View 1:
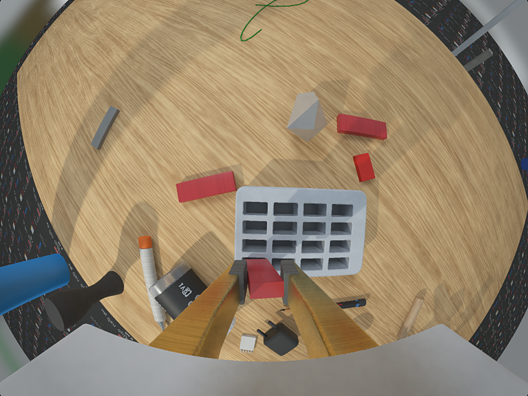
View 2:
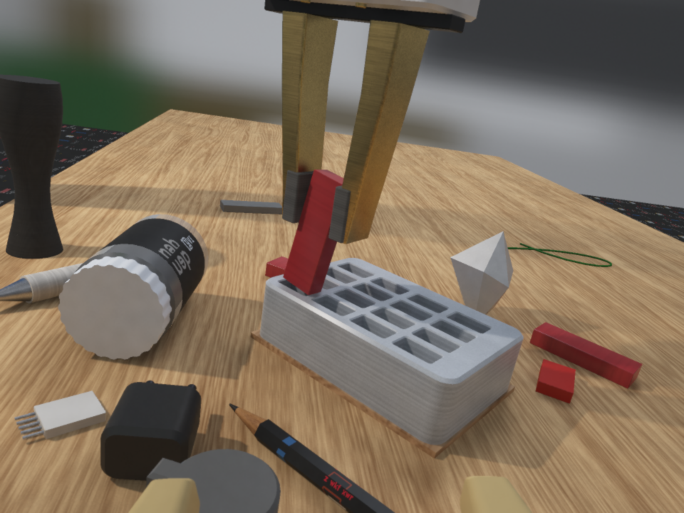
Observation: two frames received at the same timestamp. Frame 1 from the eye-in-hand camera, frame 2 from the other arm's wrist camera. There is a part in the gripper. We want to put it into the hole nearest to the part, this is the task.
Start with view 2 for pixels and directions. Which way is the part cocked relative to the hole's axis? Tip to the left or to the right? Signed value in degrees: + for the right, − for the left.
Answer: -8

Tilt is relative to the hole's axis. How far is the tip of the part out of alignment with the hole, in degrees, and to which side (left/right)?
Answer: 8 degrees, left

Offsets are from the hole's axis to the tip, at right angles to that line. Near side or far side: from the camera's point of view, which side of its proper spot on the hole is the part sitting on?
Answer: Near side

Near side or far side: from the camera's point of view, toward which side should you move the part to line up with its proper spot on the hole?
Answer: Far side

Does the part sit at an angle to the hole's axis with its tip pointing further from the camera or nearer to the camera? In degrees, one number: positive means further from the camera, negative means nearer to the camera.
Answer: 3

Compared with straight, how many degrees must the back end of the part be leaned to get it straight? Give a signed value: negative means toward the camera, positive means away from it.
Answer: +3°
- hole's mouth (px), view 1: [254, 264]
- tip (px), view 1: [256, 264]
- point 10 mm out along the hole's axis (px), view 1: [253, 267]
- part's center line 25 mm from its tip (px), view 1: [259, 272]
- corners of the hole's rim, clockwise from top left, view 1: [242, 257], [266, 258], [265, 270], [242, 269]
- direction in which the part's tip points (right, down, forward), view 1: [-0.14, 0.07, 0.99]
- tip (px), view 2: [301, 284]
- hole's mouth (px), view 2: [298, 286]
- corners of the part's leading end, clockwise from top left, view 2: [282, 277], [295, 274], [321, 292], [308, 295]
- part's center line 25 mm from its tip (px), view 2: [313, 246]
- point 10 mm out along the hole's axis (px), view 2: [300, 270]
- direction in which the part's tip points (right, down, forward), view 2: [-0.29, 0.88, 0.37]
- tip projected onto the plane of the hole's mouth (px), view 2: [301, 287]
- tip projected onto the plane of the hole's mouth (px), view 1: [256, 264]

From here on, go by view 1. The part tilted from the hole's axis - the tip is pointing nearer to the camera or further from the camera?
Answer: further

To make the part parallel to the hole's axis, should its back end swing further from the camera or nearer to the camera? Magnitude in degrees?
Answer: 4° further
